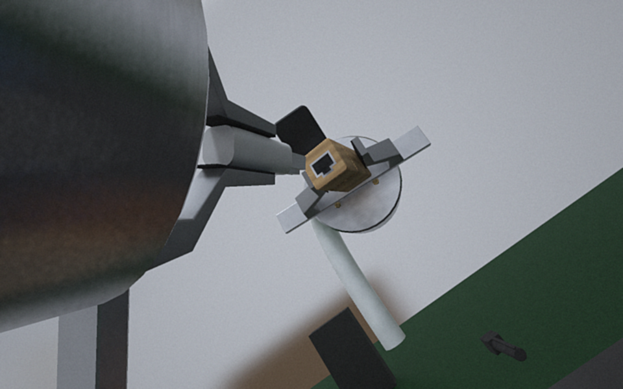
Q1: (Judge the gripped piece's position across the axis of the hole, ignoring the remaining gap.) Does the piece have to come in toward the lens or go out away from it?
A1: in
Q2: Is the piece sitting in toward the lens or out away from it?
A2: out
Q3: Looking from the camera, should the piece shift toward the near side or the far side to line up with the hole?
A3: Near side
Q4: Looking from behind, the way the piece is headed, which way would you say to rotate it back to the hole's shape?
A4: Counterclockwise.
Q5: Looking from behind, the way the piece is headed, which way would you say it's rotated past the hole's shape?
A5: Clockwise.
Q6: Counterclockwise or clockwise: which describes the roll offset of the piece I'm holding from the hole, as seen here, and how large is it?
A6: Clockwise, 34°.
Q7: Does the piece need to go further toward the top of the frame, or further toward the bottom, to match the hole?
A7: Further toward the top
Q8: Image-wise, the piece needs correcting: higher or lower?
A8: Higher
